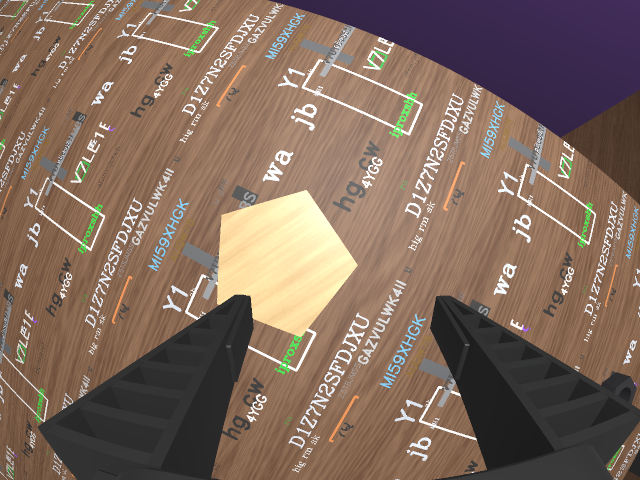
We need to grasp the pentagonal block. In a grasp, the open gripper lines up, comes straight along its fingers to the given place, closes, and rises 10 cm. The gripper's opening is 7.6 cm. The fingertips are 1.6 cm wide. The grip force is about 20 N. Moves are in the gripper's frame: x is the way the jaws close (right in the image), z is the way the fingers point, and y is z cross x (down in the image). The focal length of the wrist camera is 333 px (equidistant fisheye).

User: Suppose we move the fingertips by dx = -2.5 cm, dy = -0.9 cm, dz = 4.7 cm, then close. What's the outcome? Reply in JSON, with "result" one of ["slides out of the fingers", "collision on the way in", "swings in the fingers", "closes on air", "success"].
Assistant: {"result": "success"}

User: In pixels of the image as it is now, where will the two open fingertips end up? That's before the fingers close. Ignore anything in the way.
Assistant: (222, 250) and (363, 252)
